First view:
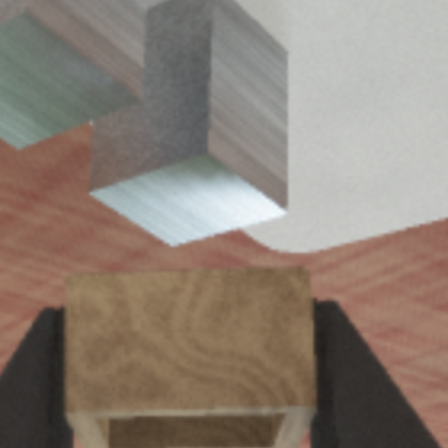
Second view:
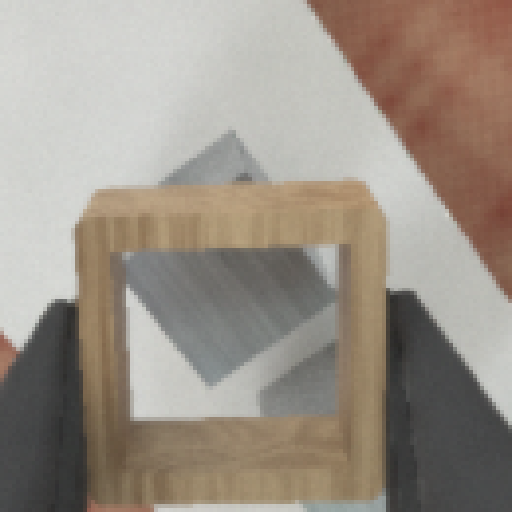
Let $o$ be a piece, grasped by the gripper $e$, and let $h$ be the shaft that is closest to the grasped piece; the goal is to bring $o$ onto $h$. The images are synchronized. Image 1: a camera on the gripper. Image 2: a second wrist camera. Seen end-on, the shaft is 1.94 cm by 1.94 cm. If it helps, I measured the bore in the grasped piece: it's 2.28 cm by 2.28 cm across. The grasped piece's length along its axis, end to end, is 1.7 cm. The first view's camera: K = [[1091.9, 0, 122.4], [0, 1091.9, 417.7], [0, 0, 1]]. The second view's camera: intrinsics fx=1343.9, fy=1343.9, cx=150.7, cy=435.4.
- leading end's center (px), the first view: (187,306)
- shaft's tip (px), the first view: (188,203)
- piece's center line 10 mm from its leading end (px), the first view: (189,379)
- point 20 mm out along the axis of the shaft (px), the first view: (183,341)
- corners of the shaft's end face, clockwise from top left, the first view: (88,193), (208,152), (287,213), (172,246)
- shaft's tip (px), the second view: (227,283)
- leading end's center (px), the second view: (231,319)
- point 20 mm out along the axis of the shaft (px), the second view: (238,340)
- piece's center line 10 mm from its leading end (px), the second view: (232,343)
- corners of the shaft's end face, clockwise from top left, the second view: (113,268), (246,170), (339,298), (209,389)
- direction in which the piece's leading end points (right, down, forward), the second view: [0.05, -0.34, 0.94]
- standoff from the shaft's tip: 15 mm
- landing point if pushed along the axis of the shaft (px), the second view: (223,278)
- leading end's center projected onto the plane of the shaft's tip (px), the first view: (191,205)
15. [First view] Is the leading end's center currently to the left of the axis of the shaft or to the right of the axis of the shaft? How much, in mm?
0 mm
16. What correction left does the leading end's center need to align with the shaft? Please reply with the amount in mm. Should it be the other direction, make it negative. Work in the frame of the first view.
0
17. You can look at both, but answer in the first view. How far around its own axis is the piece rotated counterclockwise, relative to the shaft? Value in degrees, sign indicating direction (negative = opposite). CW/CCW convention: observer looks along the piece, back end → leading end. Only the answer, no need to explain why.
-35
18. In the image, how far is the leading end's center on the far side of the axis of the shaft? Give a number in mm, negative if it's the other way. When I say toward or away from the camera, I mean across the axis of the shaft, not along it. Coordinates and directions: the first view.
1
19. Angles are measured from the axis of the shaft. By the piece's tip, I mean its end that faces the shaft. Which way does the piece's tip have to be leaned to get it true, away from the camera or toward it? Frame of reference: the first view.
Away
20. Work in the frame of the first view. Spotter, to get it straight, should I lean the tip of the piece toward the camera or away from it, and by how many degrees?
Away from the camera, 4°
